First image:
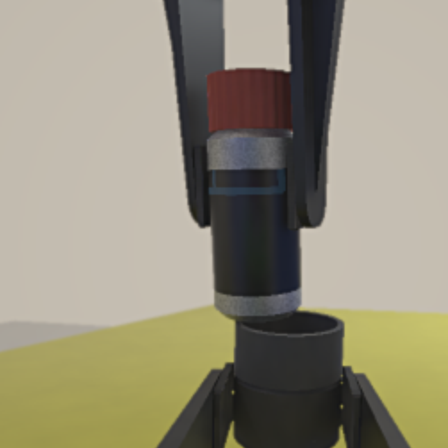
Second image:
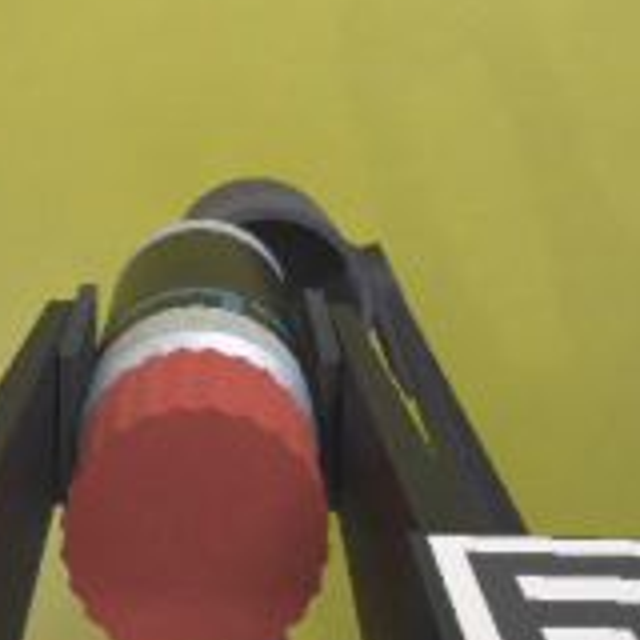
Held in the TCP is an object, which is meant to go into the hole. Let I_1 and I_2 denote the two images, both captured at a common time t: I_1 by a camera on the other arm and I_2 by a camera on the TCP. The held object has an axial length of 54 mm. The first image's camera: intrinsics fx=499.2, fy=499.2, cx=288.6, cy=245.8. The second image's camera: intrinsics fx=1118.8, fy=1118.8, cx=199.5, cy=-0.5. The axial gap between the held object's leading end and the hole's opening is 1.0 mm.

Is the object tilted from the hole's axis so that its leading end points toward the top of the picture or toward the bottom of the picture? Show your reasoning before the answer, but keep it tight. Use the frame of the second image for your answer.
Leading end at (200, 300)
50 mm back along its center line: (195, 508)
If it were straight, that would be at (213, 460)
The difference has a component of 48.0 px toward the bottom of the picture
At about 13.12 px/mm, that's 48.0 / 13.12 = 3.7 mm
Its rear end leans asin(3.7 / 50) = 4° that way, so its leading end points toward the top of the picture
Answer: Up
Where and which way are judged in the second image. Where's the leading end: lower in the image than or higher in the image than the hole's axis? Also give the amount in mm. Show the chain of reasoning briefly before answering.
Leading end at (200, 300), hole at (270, 310)
Gap along the axis ≈ 1.0 mm
Pushed straight in, it lands at (200, 298)
Its miss has a component of 12.8 px toward the top of the picture
Scale that way ≈ 8.2 px/mm
Offset = 12.8 / 8.2 = 1.6 mm
Answer: Higher, 1.6 mm
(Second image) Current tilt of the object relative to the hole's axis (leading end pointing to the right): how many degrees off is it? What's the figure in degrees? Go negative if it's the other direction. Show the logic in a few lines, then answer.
Leading end at (200, 300)
50 mm back along its center line: (195, 508)
If it were straight, that would be at (213, 460)
The difference has a component of 17.3 px to the left
At about 13.0 px/mm, that's 17.3 / 13.0 = 1.3 mm
Its rear end leans asin(1.3 / 50) = 1° that way, so its leading end points to the right
Answer: 1
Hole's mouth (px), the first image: (289, 321)
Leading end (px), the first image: (258, 311)
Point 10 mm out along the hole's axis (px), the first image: (290, 278)
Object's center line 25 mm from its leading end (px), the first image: (255, 207)
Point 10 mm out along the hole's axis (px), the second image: (277, 333)
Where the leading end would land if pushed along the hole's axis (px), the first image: (258, 315)
